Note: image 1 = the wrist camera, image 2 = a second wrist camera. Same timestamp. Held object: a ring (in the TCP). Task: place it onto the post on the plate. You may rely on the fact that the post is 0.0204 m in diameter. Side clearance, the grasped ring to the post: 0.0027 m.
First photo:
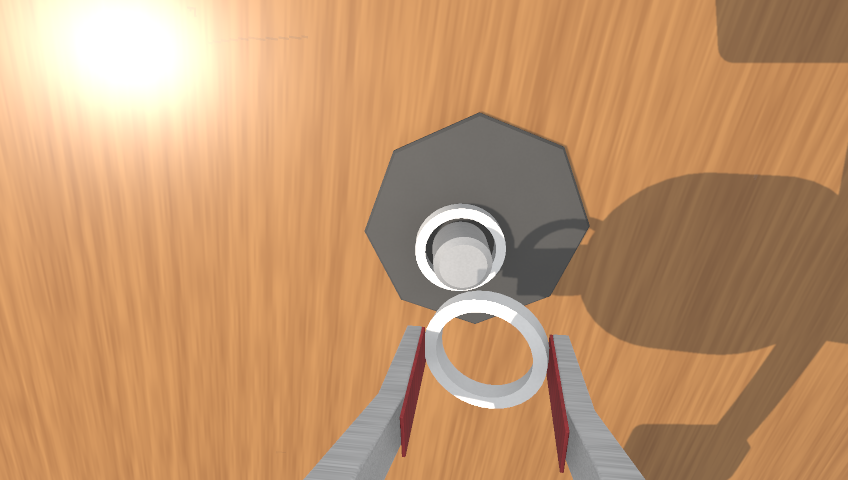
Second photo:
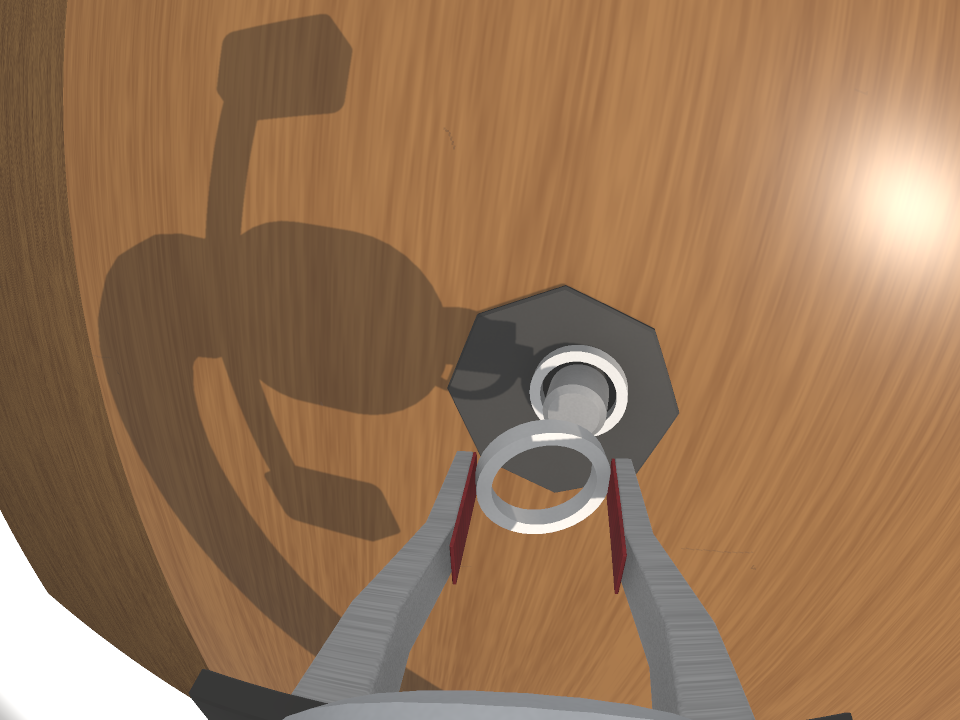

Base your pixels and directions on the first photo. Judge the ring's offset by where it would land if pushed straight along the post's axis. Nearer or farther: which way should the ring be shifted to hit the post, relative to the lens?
Nearer

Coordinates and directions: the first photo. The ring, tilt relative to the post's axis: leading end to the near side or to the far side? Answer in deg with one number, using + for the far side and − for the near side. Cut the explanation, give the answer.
+6
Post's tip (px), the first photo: x=463, y=266
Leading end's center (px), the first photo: x=487, y=344
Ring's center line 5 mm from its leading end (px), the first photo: x=483, y=355
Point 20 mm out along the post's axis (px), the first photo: x=468, y=296
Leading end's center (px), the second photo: x=541, y=472
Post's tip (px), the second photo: x=573, y=416
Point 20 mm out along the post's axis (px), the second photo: x=564, y=453
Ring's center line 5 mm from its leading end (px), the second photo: x=544, y=486
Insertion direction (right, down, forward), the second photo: [0.27, -0.43, 0.86]
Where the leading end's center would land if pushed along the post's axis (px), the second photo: x=562, y=400
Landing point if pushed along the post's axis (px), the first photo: x=474, y=280
